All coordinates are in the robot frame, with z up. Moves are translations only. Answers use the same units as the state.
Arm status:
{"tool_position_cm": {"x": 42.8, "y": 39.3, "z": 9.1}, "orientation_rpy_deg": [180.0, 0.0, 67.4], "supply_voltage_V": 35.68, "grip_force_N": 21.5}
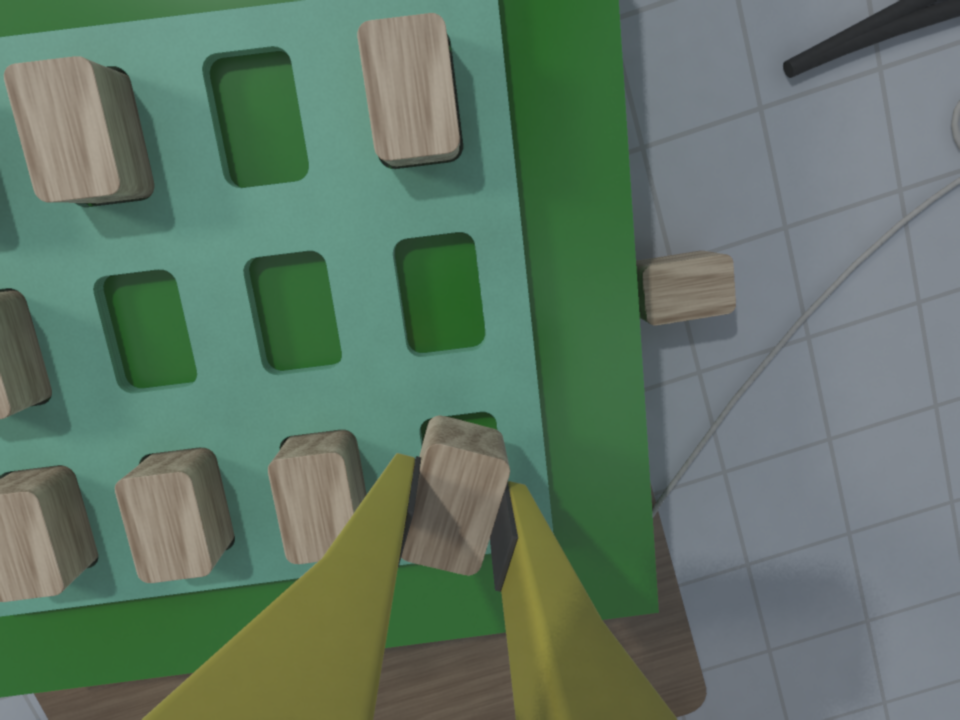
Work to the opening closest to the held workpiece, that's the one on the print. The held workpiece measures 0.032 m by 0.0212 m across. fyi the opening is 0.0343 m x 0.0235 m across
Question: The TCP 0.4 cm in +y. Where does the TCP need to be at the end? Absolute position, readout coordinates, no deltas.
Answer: {"x": 42.8, "y": 39.7, "z": 9.1}
